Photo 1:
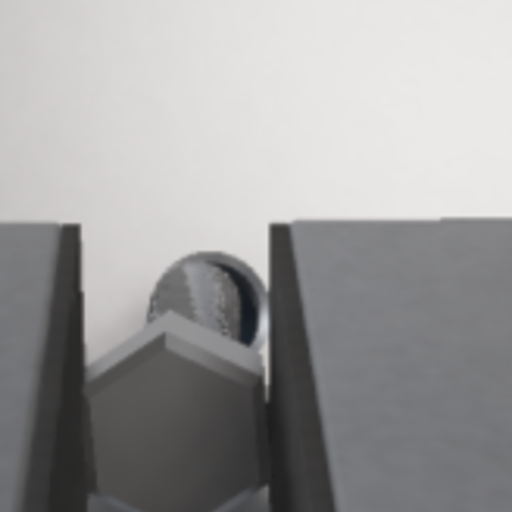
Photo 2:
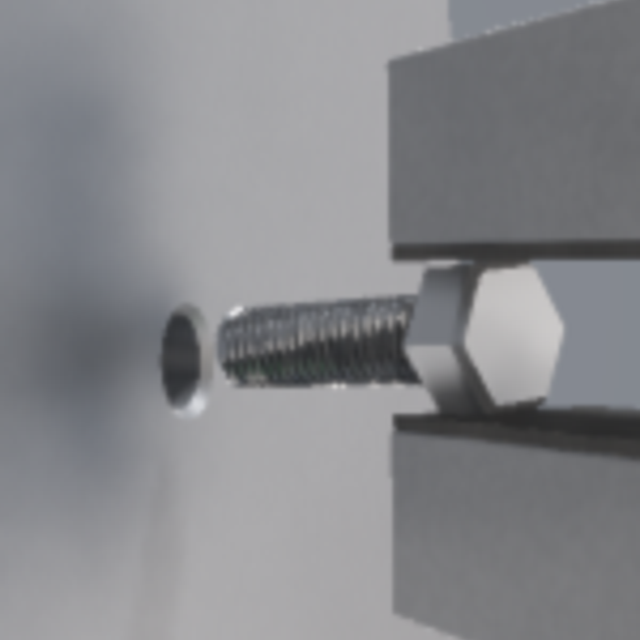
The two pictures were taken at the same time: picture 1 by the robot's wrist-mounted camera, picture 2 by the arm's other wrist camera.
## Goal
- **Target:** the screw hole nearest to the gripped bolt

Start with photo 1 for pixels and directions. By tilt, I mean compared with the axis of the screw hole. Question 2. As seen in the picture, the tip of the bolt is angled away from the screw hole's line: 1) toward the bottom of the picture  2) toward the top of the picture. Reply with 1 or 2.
2
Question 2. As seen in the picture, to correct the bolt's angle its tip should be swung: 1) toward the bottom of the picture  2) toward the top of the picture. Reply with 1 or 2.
1
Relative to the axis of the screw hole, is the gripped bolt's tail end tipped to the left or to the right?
Left
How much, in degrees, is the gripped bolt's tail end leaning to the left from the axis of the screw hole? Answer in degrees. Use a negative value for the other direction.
+2.7
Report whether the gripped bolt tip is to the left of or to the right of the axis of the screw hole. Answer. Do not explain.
Left
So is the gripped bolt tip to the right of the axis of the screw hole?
No
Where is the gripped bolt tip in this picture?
[195, 304]
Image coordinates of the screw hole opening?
[210, 312]
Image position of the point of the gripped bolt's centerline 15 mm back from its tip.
[180, 401]
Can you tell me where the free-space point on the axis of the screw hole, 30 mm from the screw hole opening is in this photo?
[216, 257]
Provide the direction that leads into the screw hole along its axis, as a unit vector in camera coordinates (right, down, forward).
[0.02, 0.29, 0.96]
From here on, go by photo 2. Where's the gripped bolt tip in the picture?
[243, 348]
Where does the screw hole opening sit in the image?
[187, 361]
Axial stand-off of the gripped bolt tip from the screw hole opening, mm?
3.5 mm
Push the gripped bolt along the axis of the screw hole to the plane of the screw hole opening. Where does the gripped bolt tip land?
[188, 348]
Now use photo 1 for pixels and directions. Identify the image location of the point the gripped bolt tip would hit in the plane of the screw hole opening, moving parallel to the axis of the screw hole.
[195, 309]
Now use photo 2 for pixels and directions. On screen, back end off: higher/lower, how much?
Higher, 1.9°
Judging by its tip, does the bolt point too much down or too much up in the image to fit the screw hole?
down
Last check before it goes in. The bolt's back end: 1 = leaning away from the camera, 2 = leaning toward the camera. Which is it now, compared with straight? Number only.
2
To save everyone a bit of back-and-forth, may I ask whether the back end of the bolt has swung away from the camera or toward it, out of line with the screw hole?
Toward
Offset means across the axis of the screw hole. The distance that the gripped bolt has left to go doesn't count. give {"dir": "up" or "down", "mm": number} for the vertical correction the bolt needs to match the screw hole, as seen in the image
{"dir": "down", "mm": 0.8}
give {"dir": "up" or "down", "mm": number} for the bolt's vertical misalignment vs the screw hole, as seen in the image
{"dir": "up", "mm": 0.8}
